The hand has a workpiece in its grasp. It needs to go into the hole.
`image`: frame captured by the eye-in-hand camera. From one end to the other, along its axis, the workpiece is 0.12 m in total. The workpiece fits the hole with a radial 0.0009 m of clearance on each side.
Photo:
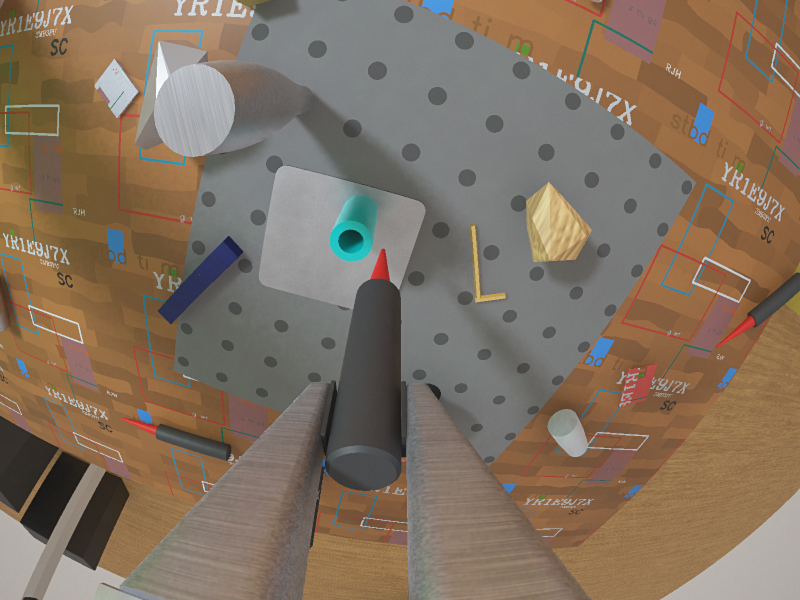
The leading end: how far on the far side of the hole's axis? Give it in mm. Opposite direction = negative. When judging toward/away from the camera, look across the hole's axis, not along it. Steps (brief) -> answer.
Leading end at x=383, y=250, hole at x=350, y=241
Gap along the axis ≈ 1.3 mm
Pushed straight in, it lands at x=383, y=249
Its miss has a component of 1.3 px farther from the camera
Scale that way ≈ 1.99 px/mm
Offset = 1.3 / 1.99 = 0.7 mm
=> 0.7
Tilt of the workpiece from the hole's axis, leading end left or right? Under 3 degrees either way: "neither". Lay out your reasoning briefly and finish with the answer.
Leading end at x=383, y=250
50 mm back along its center line: x=377, y=304
If it were straight, that would be at x=377, y=304
The difference has a component of 0.0 px right
At about 2.85 px/mm, that's 0.0 / 2.85 = 0.0 mm
Its back end leans asin(0.0 / 50) = 0° that way
=> neither
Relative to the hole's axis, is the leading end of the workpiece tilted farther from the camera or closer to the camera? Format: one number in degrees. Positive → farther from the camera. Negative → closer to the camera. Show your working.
If it were straight, the workpiece would be seen about 22° from end-on
It's seen about 22° from end-on
Its back end leans 22 - 22 = 0°
=> 0
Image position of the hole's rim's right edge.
x=363, y=244
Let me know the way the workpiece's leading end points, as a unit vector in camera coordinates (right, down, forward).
[0.00, -0.49, 0.87]
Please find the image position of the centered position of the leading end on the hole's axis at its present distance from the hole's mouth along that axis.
x=350, y=242
